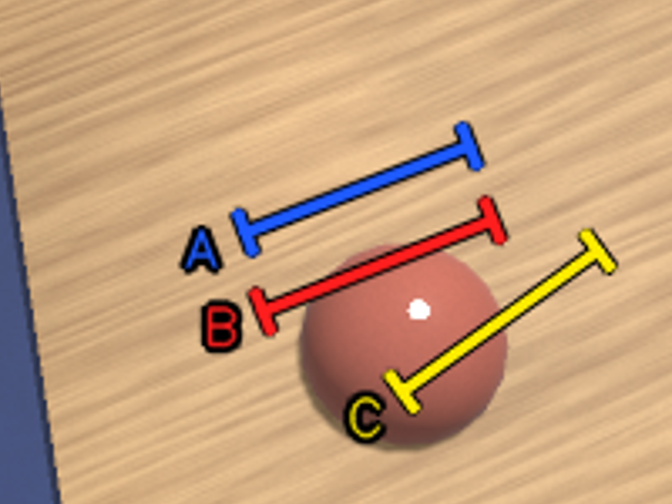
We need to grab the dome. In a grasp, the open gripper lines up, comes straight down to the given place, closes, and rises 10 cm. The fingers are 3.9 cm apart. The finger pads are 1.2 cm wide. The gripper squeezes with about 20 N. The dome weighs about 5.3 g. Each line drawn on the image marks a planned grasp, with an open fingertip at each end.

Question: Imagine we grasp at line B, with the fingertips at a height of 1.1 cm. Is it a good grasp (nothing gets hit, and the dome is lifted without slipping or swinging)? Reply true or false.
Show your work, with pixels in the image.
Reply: Open fingertips: (262, 311) and (492, 220)
Way in: clear.
The fingers overlap it by 0.5 cm from their tips.
They meet a corner or a slope.
That's too steep for friction to hold.
Answer: false
